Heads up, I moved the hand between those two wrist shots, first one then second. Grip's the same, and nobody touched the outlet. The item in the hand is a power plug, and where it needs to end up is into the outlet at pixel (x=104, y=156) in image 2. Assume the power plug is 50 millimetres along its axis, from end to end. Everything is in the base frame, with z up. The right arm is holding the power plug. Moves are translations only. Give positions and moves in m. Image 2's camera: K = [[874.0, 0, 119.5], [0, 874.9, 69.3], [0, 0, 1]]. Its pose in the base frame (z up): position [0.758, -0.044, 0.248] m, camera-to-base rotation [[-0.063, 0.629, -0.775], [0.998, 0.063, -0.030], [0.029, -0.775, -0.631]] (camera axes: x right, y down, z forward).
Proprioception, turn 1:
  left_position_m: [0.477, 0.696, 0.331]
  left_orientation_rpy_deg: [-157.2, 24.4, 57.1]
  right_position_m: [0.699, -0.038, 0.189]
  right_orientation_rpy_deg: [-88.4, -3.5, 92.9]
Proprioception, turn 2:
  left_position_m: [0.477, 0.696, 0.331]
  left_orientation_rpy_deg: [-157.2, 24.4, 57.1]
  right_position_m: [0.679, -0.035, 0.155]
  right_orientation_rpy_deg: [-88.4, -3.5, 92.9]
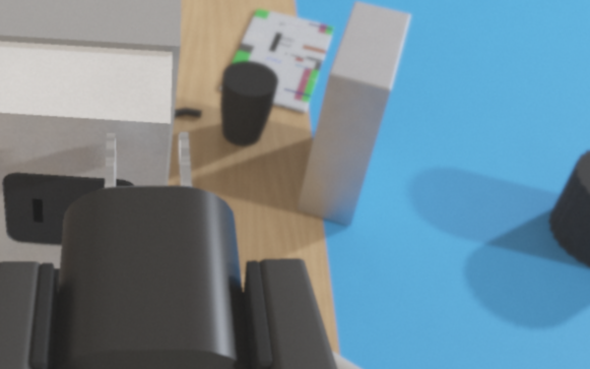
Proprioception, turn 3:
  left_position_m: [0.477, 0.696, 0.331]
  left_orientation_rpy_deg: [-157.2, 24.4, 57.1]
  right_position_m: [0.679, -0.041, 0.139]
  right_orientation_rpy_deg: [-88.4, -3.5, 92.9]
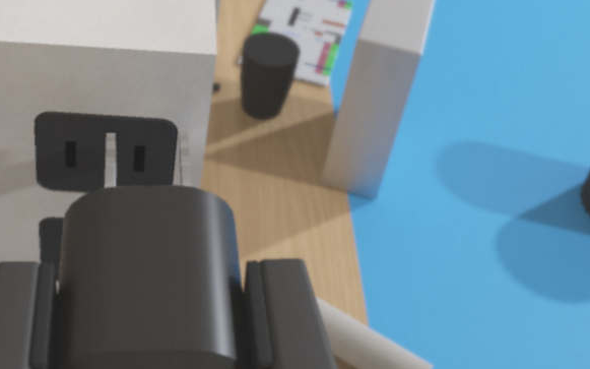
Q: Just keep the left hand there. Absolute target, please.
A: [0.477, 0.696, 0.331]

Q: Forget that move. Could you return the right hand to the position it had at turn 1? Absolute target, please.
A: [0.699, -0.038, 0.189]

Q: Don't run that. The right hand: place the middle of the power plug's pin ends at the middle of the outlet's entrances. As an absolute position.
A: [0.676, -0.049, 0.132]

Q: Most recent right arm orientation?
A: [-88.4, -3.5, 92.9]
